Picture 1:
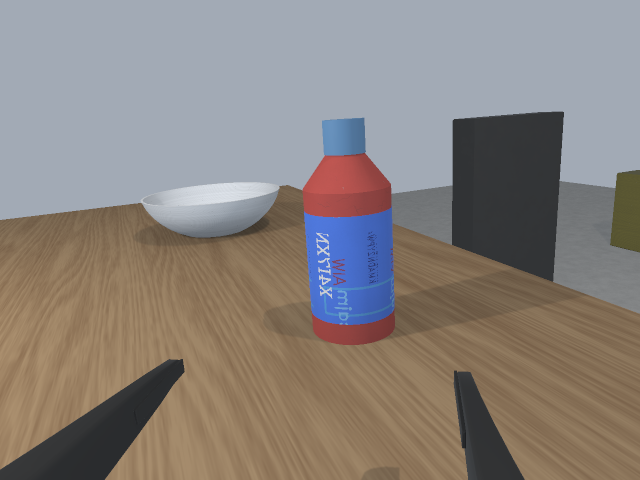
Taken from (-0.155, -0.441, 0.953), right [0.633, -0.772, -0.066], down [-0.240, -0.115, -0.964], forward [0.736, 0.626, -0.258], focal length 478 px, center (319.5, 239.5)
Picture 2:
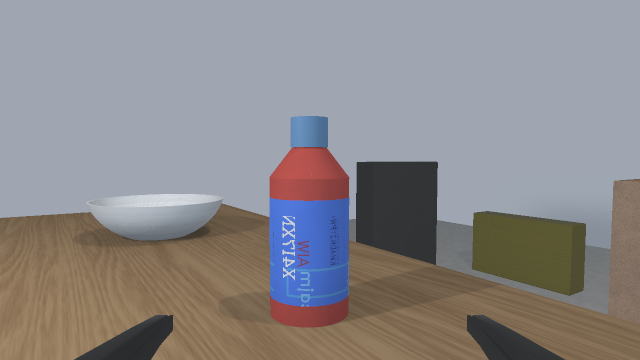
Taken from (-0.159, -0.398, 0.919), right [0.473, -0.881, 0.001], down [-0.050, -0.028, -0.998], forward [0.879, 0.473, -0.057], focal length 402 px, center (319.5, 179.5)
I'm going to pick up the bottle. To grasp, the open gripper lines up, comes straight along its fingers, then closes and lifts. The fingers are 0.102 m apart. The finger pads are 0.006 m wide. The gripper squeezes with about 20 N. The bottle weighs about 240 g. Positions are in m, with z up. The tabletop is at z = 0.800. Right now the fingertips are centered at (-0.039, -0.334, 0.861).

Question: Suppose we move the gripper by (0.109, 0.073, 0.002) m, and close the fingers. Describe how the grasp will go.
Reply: The fingers miss it, and close on air.

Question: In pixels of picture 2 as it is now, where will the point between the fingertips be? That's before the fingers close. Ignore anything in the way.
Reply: (301, 240)

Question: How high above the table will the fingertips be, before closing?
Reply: 0.063 m

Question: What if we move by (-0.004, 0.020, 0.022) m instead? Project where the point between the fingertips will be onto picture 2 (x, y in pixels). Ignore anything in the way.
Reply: (266, 257)

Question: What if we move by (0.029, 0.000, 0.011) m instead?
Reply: (353, 271)

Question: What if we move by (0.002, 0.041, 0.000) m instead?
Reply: (231, 300)

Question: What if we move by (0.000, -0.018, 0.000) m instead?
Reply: (369, 333)

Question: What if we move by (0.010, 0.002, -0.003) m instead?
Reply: (328, 320)

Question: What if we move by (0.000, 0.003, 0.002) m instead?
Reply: (311, 315)
